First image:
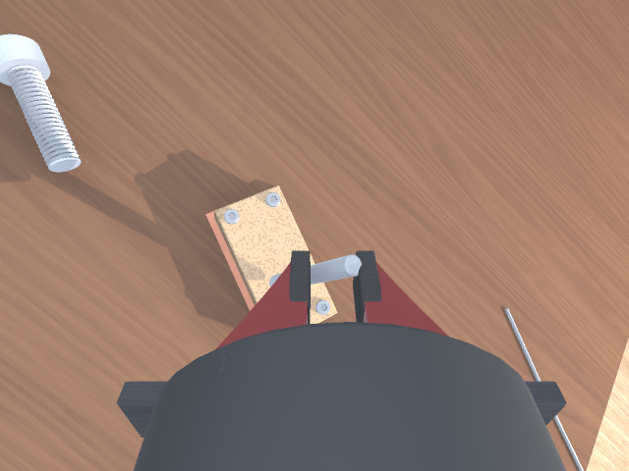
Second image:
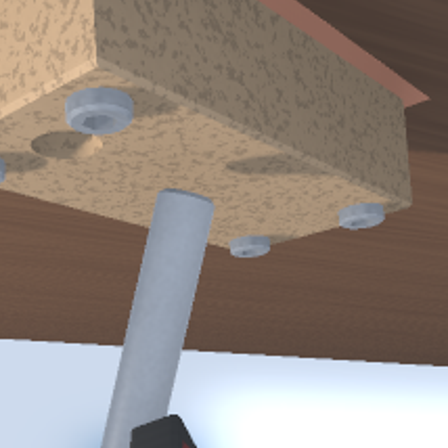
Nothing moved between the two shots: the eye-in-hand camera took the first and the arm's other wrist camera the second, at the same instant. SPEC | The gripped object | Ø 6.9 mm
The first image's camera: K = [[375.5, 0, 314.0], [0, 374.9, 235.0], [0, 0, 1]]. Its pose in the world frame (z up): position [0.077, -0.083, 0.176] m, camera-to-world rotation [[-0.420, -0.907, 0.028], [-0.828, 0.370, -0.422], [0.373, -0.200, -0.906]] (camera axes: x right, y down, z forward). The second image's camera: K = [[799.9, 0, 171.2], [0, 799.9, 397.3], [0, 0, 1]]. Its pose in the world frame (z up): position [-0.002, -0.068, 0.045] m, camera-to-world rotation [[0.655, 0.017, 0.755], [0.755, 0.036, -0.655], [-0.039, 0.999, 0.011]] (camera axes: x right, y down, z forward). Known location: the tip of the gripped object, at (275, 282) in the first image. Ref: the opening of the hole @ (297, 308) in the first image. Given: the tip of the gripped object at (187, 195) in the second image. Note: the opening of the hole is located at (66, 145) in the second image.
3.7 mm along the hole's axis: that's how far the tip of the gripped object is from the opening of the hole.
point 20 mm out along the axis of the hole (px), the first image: (309, 310)
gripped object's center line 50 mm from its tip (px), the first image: (349, 266)
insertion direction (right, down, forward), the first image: [-0.26, 0.15, 0.96]
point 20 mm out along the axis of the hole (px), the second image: (76, 328)
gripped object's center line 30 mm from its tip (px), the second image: (131, 442)
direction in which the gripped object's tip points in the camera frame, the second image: [0.22, -0.97, -0.09]
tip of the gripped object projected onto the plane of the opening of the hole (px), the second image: (185, 164)
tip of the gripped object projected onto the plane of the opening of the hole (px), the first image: (274, 283)
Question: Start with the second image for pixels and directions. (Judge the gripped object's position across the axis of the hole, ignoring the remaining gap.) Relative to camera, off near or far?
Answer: Far
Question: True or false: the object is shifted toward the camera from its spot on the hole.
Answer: False
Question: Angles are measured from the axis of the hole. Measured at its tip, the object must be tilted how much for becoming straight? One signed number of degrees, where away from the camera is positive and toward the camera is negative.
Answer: +10°
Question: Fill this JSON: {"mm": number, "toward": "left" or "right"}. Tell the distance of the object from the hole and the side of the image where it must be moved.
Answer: {"mm": 13.2, "toward": "left"}
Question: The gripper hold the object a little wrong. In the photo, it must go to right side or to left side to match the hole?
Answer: Left side
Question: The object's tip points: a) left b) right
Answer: b
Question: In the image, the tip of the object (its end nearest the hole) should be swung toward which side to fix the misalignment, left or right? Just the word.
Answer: left
